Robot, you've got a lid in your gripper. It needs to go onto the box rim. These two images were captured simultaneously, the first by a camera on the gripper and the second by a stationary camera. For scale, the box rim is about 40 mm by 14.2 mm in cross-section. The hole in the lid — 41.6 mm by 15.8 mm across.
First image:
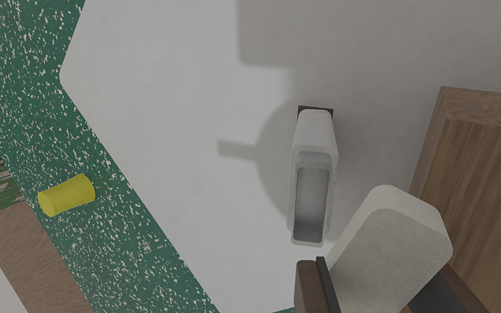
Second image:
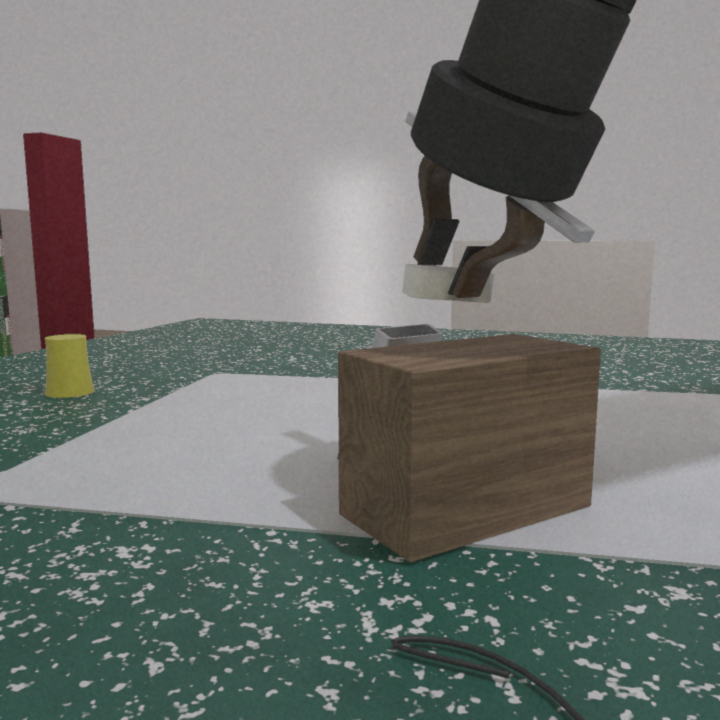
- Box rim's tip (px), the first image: (310, 206)
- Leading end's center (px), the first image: (369, 252)
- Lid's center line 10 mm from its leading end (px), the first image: (368, 273)
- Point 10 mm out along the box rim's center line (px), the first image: (309, 220)
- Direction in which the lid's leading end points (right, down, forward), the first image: [0.38, -0.30, 0.87]
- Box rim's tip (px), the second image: (409, 331)
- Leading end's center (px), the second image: (446, 297)
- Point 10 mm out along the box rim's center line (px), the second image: (413, 314)
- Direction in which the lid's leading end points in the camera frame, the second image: [-0.11, 0.96, 0.26]
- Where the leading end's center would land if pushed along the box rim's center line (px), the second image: (434, 344)
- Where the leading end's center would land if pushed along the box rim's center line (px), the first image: (358, 205)

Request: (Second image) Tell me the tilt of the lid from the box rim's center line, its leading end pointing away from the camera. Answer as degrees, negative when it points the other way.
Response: -9

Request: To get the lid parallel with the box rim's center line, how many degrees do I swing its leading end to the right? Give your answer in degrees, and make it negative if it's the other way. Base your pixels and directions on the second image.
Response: -6

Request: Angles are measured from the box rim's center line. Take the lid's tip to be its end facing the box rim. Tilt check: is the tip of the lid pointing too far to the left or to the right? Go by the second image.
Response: right

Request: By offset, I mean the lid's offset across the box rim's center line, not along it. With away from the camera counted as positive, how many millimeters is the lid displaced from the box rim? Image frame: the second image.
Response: -11.3 mm

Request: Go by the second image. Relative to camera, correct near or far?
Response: Far

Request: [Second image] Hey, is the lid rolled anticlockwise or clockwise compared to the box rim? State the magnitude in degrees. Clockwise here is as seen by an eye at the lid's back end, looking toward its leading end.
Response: 21° clockwise

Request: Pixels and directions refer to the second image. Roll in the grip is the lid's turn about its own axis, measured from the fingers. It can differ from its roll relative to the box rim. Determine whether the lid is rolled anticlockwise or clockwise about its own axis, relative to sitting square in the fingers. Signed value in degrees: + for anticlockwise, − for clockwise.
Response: -22

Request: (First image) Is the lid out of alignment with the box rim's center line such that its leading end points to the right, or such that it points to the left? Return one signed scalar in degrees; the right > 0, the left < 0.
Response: +10
